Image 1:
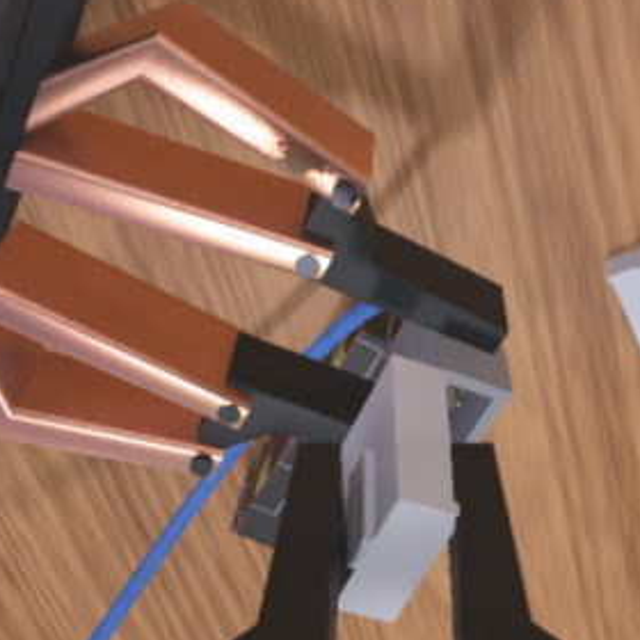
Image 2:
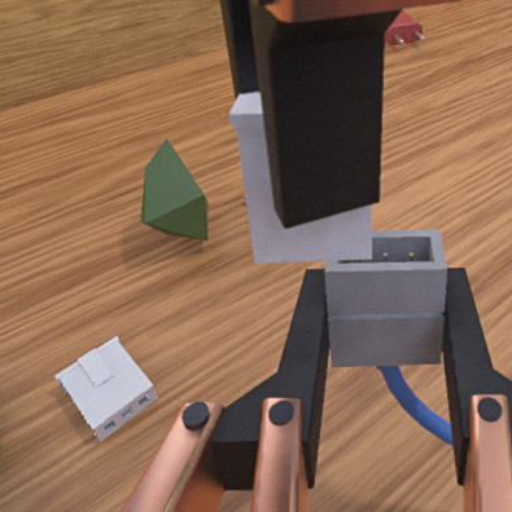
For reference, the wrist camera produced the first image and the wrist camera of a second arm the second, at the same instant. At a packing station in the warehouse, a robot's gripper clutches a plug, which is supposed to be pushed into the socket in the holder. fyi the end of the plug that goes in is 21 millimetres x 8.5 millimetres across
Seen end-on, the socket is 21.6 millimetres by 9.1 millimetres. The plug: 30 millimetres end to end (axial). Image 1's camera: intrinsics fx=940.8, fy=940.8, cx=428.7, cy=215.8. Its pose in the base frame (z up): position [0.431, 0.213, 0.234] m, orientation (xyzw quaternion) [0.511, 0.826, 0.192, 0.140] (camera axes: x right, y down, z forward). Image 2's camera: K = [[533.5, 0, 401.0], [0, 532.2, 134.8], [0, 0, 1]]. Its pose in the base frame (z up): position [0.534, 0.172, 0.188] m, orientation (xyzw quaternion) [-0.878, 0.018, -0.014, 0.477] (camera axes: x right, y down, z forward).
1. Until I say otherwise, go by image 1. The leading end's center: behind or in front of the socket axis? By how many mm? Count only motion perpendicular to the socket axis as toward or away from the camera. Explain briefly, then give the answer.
Image 1: leading end at (390, 408), socket at (444, 432)
Image 2: leading end at (315, 247), socket at (385, 249)
Let g be the gap along the axis, d the offset away from image 1's camera, and s the offset to the right in image 1
s ≈ -8.9 mm
In image 1 it looks -4.5 mm out along the axis: 0.69 g + 0.72 d + 0.03 s = -4.5
In image 2 it looks -13.1 mm across the axis (right is positive): 0.87 d - 0.49 s = -13.1
Solving: g = 14.8 mm, d = -20.1 mm
Final answer: 20.1 mm in front
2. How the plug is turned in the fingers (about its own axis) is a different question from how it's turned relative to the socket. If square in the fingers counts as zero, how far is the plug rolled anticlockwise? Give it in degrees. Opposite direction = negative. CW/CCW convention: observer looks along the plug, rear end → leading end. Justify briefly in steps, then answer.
Across its leading end, its midline runs from (365, 401) to (415, 416)
Square in the fingers, that would run from (363, 409) to (417, 408)
So it's rolled about 23° clockwise
Final answer: -23
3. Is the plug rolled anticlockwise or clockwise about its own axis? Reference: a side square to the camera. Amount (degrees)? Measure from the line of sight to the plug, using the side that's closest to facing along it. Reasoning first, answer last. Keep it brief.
Across its leading end, its midline runs from (365, 401) to (415, 416)
Square to the camera, that would run from (363, 409) to (417, 407)
So it's rolled about 25° clockwise
Final answer: 25° clockwise
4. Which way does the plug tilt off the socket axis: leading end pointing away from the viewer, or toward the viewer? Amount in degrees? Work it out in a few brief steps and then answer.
If it were straight, the plug would be seen about 42° from end-on
It's seen about 42° from end-on
Its rear end leans 42 - 42 = 0°
Final answer: 0°
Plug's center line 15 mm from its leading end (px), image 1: (393, 479)
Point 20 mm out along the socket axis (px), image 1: (452, 517)
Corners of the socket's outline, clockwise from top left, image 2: (339, 238), (430, 236), (434, 261), (337, 263)
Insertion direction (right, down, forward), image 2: [-0.01, 0.89, 0.45]
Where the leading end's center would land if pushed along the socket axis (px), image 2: (320, 306)
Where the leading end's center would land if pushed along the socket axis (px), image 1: (389, 349)
